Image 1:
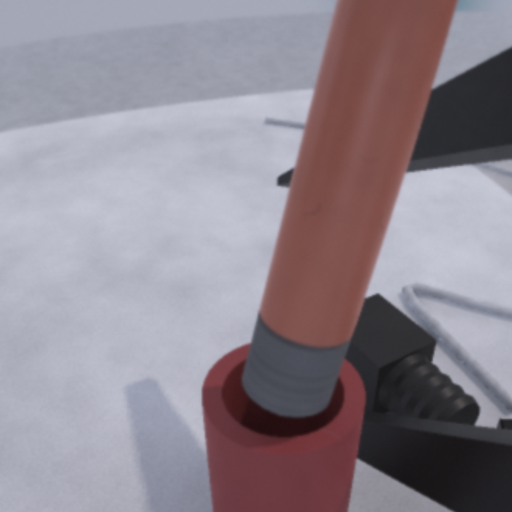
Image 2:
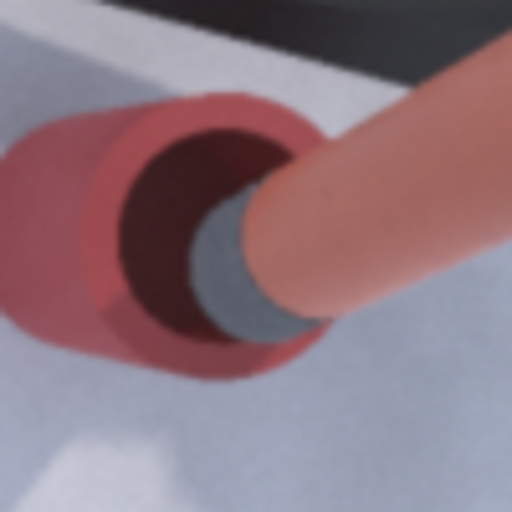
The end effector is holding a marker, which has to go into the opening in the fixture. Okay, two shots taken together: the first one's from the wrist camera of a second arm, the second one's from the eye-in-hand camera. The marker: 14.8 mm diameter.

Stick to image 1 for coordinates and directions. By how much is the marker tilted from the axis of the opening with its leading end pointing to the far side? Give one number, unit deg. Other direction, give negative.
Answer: -7
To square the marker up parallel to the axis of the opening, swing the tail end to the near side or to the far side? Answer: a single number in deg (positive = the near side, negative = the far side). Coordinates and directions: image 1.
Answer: 7
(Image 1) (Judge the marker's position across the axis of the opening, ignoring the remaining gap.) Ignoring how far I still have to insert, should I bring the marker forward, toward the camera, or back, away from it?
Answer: I should bring it back.
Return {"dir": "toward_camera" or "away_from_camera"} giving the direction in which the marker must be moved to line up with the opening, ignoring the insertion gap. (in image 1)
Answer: {"dir": "away_from_camera"}
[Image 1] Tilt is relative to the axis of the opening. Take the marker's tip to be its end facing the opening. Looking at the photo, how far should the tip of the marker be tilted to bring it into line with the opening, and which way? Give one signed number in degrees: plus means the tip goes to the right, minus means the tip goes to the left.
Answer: 12°
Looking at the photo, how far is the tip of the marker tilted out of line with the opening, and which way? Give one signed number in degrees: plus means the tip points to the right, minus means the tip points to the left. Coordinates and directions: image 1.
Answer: -12°
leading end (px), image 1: (285, 391)
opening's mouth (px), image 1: (283, 391)
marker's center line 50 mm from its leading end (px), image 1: (371, 91)
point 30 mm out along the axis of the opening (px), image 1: (287, 242)
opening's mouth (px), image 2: (224, 235)
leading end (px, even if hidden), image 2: (259, 270)
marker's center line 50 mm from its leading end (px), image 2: (487, 151)
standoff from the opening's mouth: 4.1 mm
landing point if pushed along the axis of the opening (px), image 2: (248, 269)
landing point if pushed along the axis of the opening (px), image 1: (284, 408)
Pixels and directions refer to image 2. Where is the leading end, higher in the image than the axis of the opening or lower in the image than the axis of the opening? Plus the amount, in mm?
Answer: lower, 3.3 mm
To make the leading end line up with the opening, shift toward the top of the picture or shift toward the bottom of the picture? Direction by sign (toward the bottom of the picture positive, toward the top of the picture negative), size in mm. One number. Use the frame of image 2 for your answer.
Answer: -3.3
